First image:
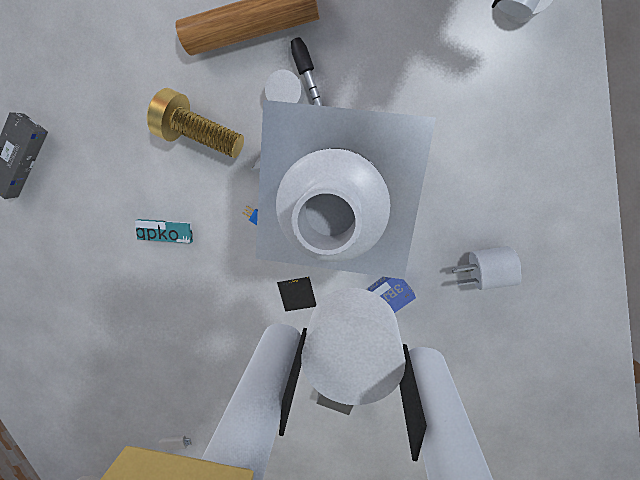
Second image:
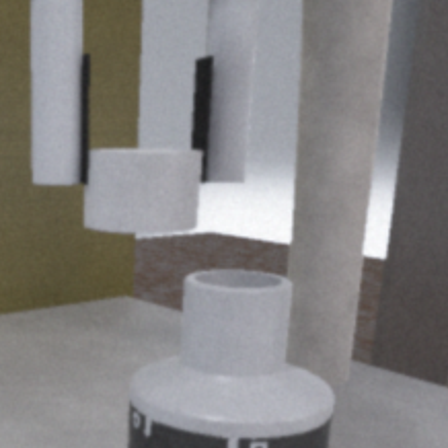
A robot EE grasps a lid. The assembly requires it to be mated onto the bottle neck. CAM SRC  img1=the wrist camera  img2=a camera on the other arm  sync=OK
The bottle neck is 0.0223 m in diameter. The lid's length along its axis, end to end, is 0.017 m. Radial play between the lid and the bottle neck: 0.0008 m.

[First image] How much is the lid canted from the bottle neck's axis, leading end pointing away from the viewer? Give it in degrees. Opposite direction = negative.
0

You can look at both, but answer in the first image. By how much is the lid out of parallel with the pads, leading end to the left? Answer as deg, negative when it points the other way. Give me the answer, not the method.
0

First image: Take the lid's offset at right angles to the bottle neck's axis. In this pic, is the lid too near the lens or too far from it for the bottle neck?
Too far
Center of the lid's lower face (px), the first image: [353, 327]
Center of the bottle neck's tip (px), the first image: [326, 222]
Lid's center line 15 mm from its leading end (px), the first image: [352, 356]
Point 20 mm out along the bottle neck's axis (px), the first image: [319, 240]
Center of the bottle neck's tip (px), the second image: [237, 279]
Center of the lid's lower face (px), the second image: [140, 226]
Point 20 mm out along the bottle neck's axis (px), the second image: [245, 181]
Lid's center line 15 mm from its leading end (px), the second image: [142, 161]
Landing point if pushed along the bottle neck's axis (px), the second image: [139, 257]
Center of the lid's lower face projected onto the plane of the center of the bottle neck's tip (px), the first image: [353, 315]

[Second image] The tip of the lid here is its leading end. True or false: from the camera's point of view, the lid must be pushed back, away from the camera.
False
